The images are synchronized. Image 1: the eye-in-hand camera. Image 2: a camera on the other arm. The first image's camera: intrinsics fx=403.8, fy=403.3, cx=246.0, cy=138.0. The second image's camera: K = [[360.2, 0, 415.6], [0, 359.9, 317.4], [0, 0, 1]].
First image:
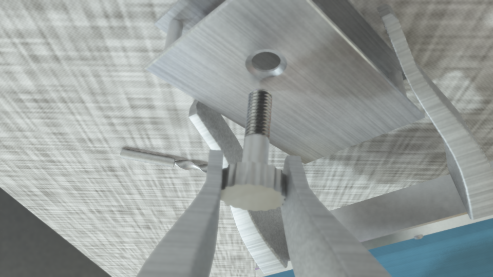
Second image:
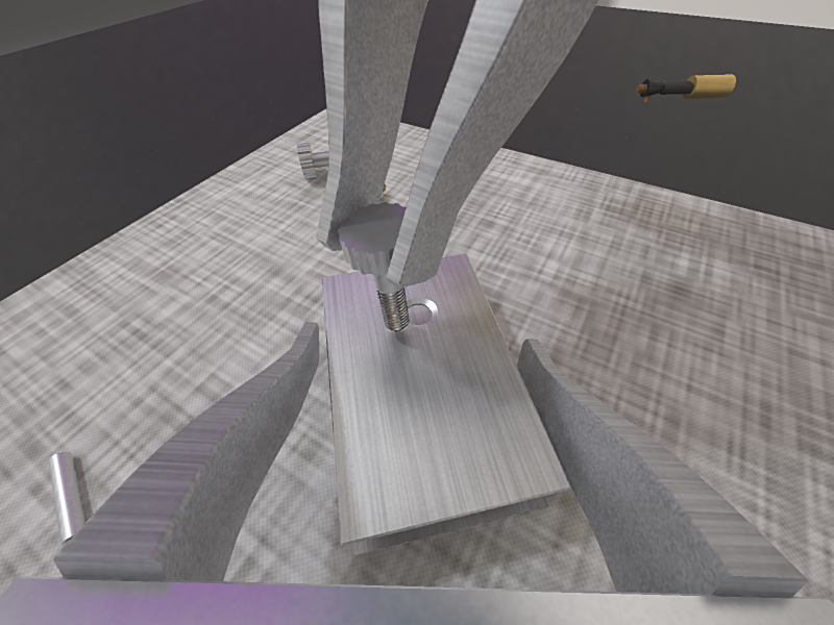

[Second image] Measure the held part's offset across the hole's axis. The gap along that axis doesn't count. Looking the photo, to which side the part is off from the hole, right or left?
Left

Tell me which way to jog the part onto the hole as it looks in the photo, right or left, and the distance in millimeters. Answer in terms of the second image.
Right, 7.0 millimeters

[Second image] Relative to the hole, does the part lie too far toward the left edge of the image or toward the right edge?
It lies too far toward the left edge.

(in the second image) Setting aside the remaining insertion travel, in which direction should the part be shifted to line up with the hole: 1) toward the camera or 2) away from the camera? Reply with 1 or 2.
2

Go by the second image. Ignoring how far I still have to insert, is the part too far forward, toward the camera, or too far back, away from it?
It's too far forward.

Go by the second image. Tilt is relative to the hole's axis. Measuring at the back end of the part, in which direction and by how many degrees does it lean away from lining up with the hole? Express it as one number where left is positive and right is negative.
+3°

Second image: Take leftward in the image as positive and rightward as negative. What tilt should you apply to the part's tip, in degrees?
3°

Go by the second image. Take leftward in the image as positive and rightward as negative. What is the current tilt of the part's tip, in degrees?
-3°
